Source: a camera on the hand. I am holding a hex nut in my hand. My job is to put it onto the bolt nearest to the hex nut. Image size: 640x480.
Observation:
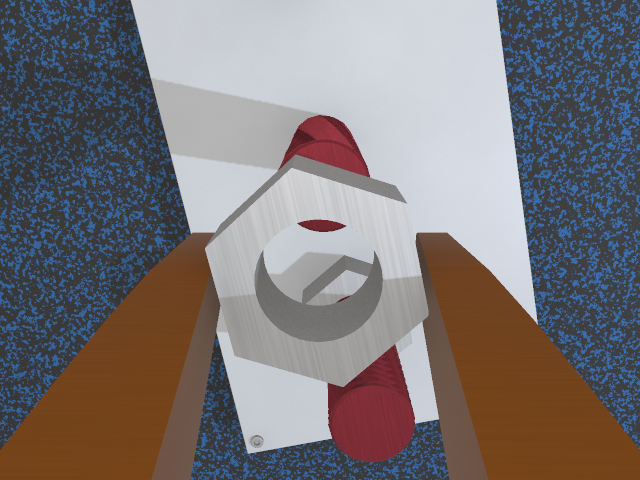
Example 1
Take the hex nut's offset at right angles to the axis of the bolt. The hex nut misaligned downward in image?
Yes
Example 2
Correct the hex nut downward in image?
No
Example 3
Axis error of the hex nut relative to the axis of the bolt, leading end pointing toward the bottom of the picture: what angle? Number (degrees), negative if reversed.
0
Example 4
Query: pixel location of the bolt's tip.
[323, 187]
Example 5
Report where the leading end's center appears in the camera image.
[318, 253]
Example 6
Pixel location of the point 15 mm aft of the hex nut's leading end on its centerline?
[318, 273]
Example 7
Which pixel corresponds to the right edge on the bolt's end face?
[368, 187]
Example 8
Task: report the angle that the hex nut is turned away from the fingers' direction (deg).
19
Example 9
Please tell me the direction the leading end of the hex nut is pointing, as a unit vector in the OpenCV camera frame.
[0.00, -0.25, 0.97]
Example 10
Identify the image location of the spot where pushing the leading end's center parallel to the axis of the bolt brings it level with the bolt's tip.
[318, 231]
